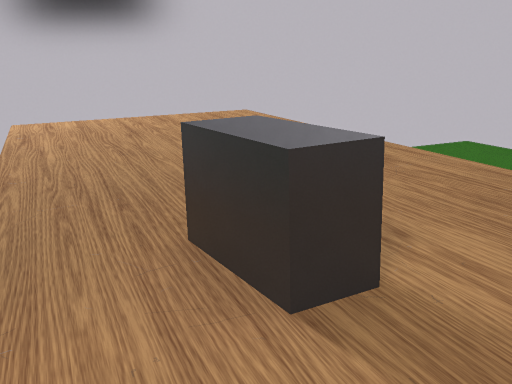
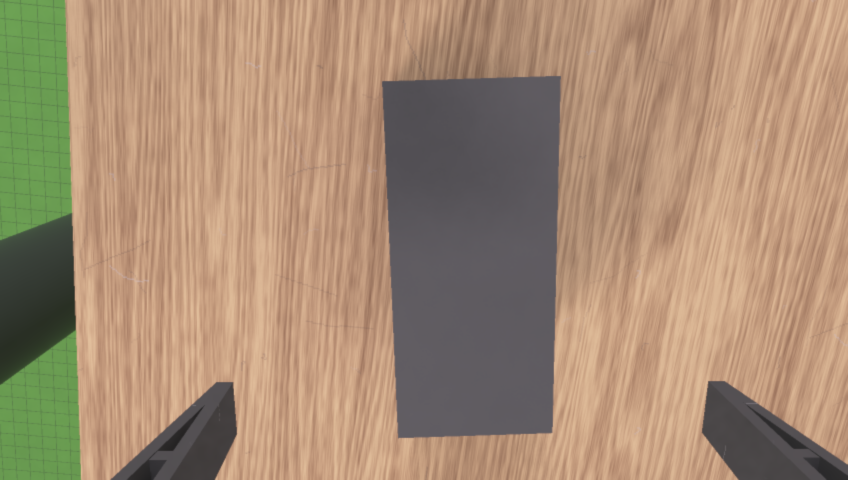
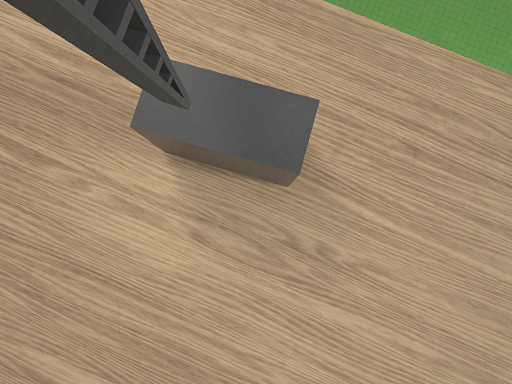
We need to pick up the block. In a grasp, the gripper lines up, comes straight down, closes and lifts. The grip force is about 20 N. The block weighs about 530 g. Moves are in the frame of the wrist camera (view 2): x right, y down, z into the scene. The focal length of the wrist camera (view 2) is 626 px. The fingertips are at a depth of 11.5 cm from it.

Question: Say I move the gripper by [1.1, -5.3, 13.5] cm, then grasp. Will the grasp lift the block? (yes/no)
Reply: yes
